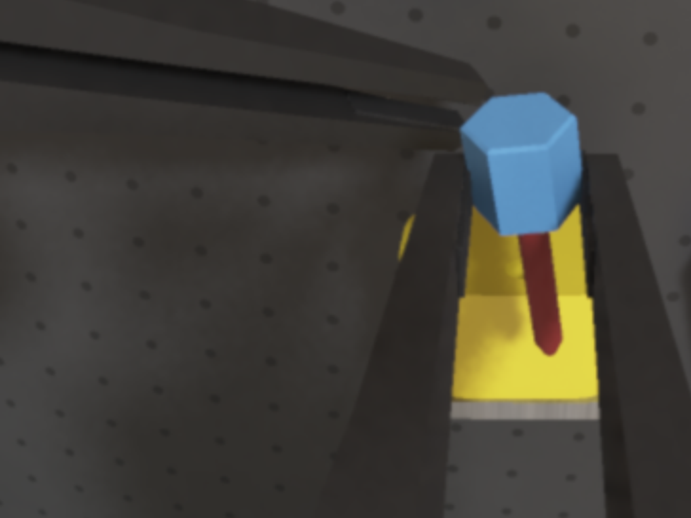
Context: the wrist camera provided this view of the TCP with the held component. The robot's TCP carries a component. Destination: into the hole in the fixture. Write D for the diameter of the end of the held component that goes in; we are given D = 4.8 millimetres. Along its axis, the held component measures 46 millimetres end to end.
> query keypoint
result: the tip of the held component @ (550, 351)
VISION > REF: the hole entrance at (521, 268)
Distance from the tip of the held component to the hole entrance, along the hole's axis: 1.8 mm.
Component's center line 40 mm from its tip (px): (522, 153)
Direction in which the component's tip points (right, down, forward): [0.10, 0.85, 0.52]
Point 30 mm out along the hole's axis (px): (522, 125)
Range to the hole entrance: 18.7 cm
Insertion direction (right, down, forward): [-0.01, 0.91, 0.42]
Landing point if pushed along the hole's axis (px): (550, 359)
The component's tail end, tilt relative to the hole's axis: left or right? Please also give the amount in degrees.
Left, 7°
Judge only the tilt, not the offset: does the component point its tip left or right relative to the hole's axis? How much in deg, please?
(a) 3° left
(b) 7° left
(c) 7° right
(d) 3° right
c
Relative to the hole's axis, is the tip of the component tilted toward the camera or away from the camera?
Away
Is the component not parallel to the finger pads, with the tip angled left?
No
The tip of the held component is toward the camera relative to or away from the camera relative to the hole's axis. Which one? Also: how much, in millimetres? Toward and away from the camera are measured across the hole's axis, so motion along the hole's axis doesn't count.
Toward, 26.0 mm
